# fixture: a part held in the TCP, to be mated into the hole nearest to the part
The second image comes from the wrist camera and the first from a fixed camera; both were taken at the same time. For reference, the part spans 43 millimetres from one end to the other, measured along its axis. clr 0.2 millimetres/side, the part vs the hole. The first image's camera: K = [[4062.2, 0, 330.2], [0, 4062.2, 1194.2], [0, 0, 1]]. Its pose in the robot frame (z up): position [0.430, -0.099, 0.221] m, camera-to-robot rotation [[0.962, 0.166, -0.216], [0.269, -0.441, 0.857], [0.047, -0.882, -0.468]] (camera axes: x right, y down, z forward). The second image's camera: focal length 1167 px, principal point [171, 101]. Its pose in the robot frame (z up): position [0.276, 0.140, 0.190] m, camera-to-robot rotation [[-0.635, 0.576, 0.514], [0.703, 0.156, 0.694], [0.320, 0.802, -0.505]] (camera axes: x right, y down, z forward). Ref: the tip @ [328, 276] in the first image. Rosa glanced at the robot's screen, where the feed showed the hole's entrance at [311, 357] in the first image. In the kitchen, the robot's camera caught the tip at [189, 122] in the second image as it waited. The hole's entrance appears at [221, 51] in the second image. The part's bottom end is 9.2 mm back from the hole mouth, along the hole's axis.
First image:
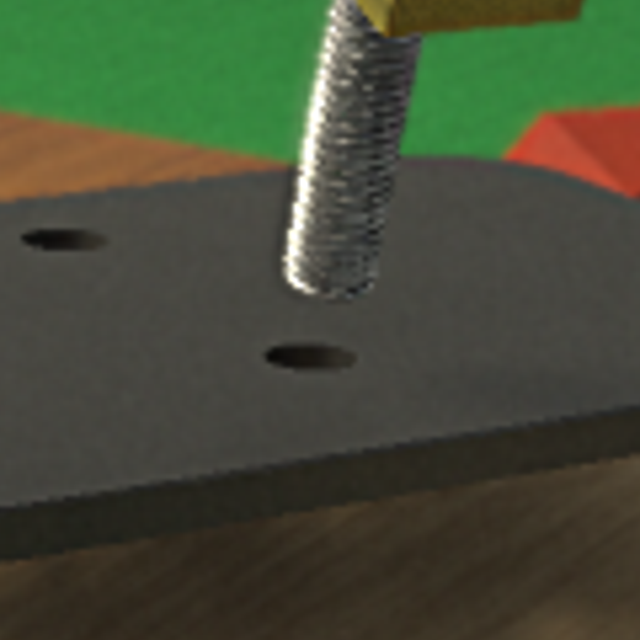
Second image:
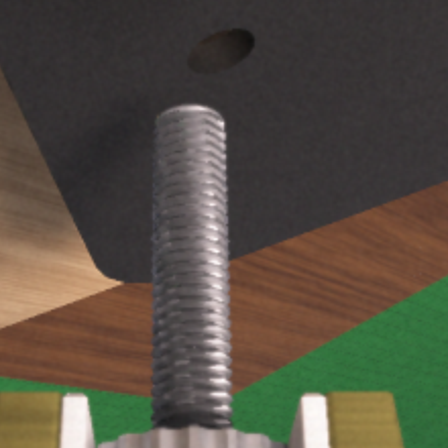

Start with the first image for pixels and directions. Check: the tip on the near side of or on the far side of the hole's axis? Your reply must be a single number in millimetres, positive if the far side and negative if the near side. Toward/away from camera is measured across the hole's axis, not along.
-7.5
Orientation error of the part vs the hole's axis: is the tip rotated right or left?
Left
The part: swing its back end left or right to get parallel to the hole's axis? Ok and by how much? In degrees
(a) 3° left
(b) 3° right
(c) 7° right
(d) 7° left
d
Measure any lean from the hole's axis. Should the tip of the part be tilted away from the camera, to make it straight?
No
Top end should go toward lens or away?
away
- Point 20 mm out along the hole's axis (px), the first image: [321, 127]
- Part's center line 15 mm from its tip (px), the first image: [358, 122]
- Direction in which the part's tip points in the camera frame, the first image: [-0.17, 0.69, 0.70]
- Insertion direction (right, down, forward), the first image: [-0.05, 0.88, 0.47]
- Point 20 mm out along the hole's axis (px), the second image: [284, 195]
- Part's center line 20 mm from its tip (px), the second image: [190, 289]
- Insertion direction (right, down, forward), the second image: [-0.32, -0.80, 0.50]
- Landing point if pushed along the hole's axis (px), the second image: [162, 56]
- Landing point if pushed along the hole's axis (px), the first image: [323, 382]
